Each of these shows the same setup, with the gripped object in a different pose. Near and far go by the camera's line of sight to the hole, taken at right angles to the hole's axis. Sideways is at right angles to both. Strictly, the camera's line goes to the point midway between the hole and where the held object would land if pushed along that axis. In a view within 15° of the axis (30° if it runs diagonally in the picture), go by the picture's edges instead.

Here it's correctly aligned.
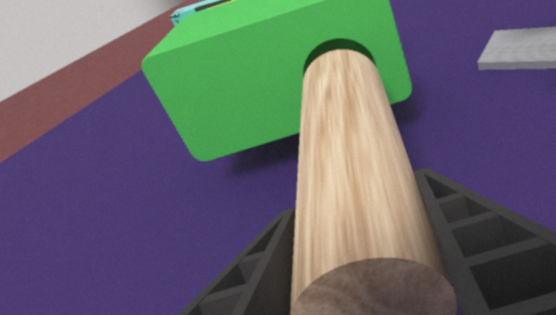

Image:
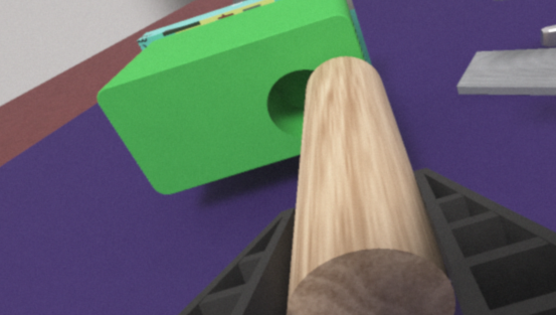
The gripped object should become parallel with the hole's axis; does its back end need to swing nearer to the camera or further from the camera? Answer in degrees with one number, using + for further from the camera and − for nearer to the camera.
2
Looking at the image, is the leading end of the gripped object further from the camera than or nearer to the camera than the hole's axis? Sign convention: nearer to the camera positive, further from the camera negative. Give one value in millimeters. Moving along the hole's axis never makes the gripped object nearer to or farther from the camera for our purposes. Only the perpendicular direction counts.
4.7
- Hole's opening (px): x=306, y=105

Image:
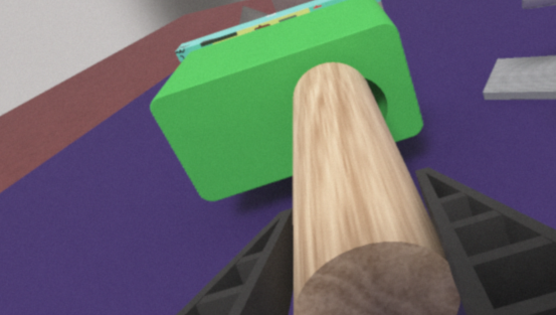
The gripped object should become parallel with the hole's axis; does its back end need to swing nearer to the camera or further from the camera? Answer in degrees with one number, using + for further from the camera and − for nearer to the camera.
2
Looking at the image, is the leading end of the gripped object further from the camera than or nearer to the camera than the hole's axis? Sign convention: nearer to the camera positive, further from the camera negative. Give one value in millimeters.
7.9
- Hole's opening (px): x=351, y=110

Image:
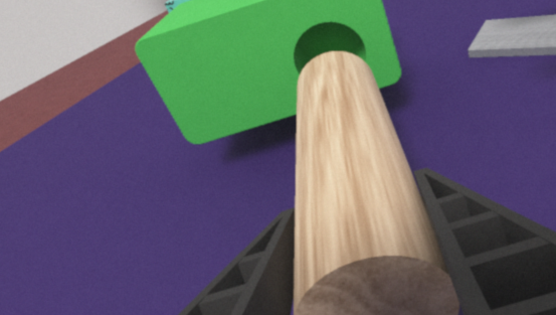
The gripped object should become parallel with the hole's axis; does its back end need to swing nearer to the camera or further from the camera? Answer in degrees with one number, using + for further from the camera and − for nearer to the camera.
0
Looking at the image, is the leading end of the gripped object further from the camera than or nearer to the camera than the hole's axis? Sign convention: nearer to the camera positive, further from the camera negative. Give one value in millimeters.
-4.9
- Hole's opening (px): x=330, y=56

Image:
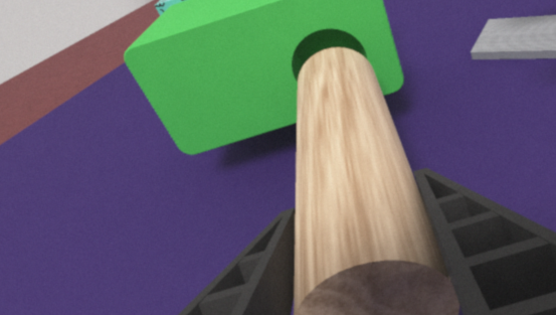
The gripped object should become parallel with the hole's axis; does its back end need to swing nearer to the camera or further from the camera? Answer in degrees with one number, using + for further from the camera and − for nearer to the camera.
1
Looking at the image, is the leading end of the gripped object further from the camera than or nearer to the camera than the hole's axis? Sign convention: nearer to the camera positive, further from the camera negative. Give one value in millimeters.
-3.3
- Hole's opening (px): x=329, y=64

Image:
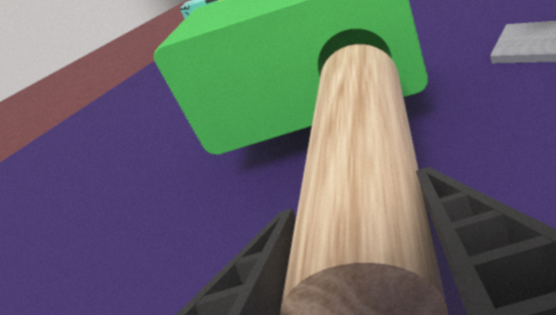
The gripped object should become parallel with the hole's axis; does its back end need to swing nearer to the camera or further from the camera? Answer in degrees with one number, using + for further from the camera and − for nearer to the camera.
0
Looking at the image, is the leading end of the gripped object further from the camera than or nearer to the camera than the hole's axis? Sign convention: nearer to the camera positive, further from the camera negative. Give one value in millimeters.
-2.2
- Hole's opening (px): x=355, y=64

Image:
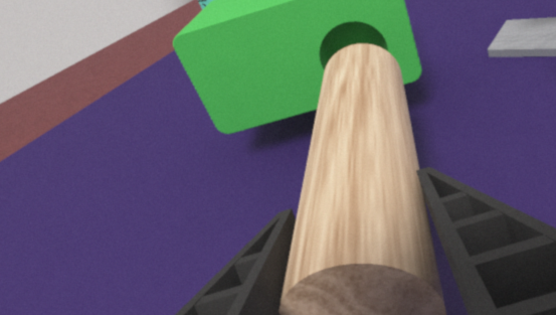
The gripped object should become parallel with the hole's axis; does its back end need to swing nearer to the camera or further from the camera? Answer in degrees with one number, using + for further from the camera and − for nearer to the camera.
-1
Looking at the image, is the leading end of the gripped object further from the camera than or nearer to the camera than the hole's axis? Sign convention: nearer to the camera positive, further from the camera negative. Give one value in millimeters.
0.1
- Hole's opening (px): x=353, y=54

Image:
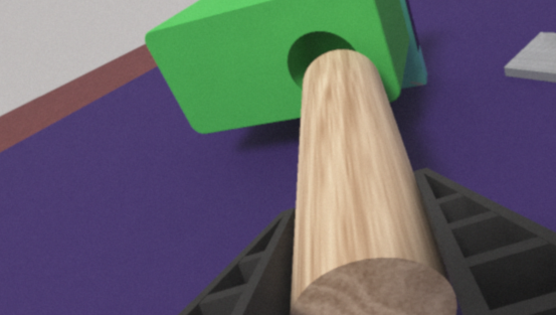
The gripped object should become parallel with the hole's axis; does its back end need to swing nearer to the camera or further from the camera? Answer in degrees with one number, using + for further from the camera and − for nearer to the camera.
10
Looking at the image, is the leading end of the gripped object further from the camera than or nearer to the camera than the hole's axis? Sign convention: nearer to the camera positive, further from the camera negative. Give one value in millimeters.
0.0
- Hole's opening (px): x=323, y=66
